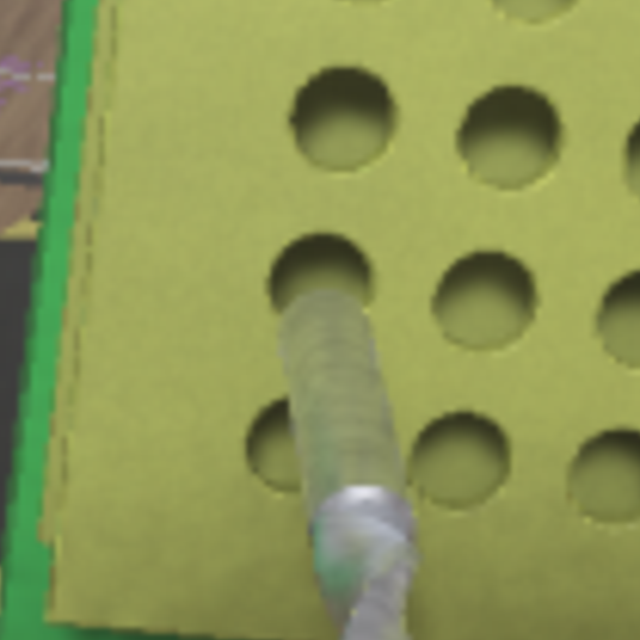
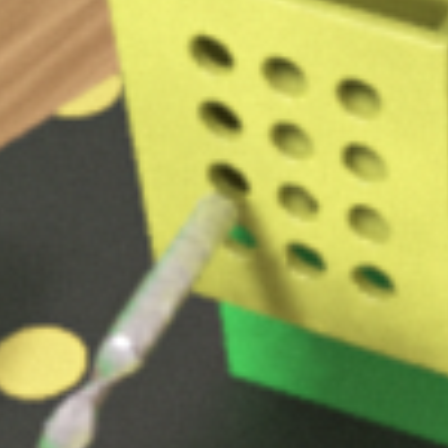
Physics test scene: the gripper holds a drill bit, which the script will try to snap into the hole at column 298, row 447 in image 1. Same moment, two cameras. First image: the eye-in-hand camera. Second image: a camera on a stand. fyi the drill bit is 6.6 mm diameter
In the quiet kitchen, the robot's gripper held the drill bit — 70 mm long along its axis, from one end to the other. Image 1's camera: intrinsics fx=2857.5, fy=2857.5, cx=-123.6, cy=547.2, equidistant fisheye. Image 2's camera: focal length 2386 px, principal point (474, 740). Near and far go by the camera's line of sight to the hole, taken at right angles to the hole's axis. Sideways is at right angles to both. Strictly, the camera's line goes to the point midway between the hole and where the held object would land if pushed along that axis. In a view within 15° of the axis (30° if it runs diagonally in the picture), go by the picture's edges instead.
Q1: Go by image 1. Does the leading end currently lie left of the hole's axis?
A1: no
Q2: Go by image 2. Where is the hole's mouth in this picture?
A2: (236, 240)
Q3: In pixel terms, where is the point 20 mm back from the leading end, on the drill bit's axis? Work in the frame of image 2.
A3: (159, 298)
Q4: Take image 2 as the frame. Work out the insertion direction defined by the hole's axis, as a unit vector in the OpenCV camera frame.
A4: [0.42, -0.75, 0.51]
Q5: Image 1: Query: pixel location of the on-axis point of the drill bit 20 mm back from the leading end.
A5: (348, 454)
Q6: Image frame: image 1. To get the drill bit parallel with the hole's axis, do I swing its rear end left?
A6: no
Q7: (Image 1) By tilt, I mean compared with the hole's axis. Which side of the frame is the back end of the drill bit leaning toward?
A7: Left
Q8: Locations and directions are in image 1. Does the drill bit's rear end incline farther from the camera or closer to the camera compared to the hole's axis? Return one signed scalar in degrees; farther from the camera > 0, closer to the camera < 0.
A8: 6
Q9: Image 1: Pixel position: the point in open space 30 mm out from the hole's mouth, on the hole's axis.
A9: (355, 599)
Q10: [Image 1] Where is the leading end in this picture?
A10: (324, 328)
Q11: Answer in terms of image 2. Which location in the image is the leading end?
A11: (222, 204)
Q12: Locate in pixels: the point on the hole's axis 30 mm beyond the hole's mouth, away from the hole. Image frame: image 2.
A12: (144, 363)
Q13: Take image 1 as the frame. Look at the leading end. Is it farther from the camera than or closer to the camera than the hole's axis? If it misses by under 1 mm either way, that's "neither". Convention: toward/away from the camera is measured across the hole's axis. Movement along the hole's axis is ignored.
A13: closer
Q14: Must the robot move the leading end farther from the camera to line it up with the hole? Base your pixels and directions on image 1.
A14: yes
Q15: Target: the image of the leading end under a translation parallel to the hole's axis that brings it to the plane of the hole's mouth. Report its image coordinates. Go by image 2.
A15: (230, 193)
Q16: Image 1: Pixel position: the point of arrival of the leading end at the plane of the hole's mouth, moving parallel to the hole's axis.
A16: (319, 317)
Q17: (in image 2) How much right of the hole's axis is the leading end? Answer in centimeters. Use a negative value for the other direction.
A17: -0.51
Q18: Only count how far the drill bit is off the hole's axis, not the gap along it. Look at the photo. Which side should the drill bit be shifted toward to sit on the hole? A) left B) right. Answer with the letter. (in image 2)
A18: B
